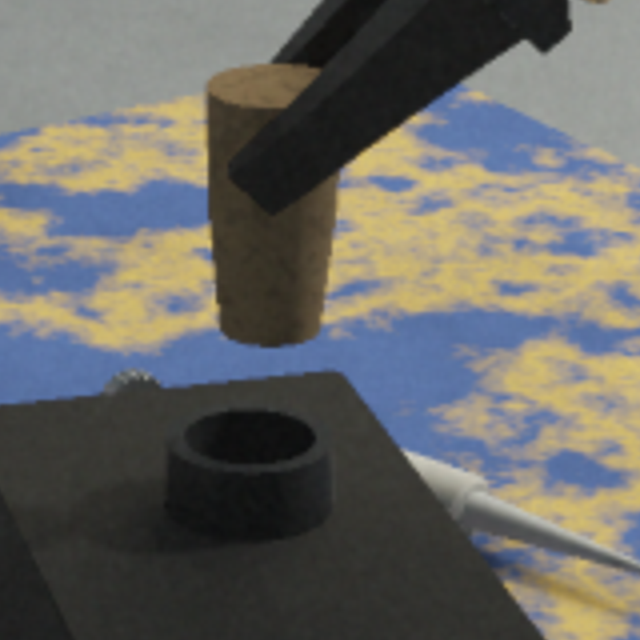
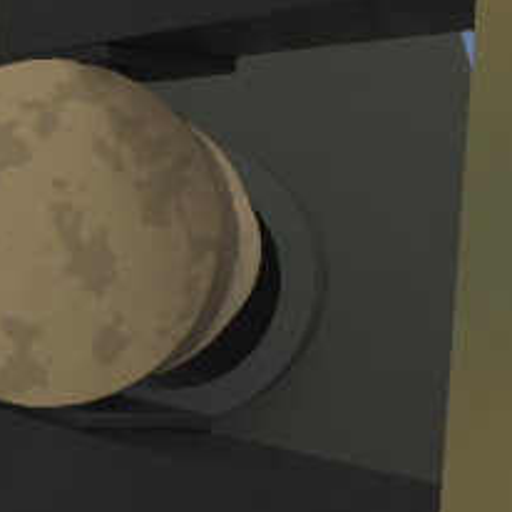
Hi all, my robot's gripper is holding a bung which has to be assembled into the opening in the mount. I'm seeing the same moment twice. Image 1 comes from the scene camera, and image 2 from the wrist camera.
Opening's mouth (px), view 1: (249, 436)
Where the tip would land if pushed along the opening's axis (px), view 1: (267, 430)
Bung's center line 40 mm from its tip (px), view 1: (274, 100)
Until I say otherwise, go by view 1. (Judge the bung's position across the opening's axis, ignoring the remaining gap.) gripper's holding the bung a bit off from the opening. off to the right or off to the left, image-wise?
to the right
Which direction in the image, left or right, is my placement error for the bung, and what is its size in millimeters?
Right, 3.0 mm
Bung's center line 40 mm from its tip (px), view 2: (51, 234)
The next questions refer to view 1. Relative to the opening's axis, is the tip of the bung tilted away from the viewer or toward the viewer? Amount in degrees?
Toward, 1°
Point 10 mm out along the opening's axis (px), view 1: (250, 383)
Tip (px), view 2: (161, 249)
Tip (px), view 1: (269, 327)
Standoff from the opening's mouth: 19.0 mm
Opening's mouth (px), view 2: (164, 278)
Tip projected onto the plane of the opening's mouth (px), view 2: (196, 251)
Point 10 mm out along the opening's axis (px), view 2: (145, 278)
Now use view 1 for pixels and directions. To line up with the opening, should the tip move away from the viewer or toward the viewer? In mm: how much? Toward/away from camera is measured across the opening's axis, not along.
Toward, 2.7 mm
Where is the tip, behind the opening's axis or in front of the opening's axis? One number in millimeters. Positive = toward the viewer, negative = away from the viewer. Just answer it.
-2.7
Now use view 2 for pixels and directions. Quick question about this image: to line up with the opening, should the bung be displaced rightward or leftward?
It should be displaced leftward.
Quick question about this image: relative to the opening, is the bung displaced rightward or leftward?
It's displaced rightward.
